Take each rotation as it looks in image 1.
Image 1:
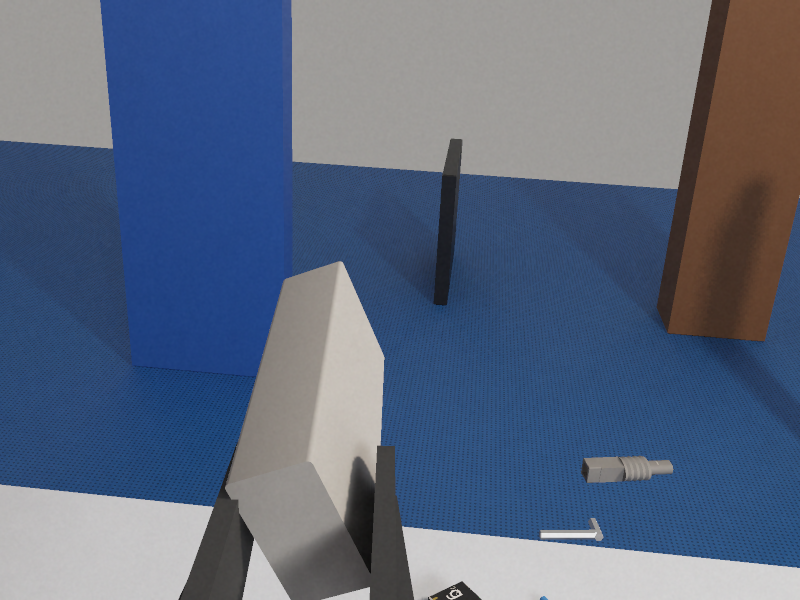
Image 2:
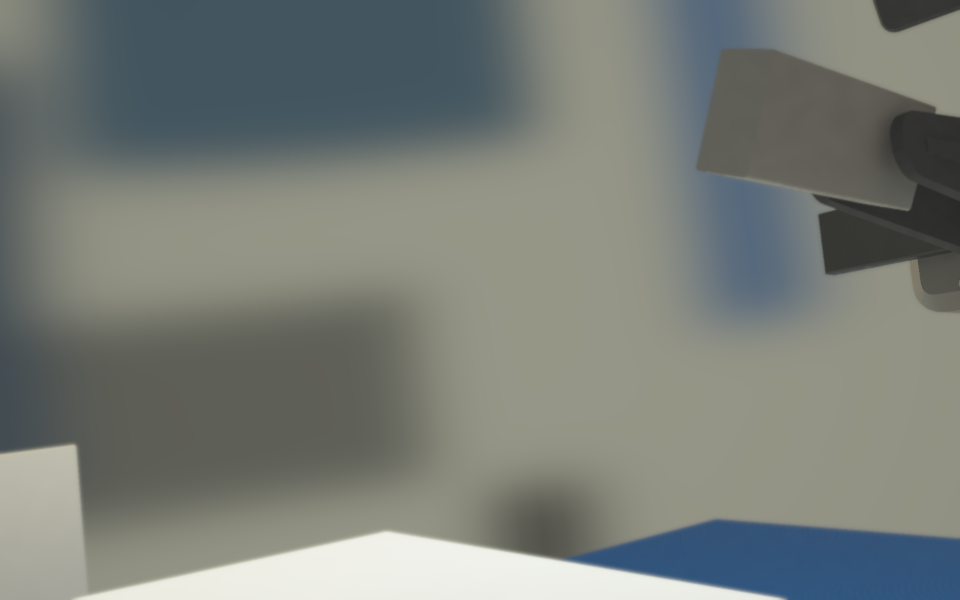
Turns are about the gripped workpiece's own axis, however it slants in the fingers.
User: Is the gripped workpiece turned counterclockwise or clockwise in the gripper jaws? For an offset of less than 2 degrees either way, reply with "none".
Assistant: Counterclockwise
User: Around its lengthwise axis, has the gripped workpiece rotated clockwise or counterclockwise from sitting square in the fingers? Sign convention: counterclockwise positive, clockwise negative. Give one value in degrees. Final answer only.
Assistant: 23
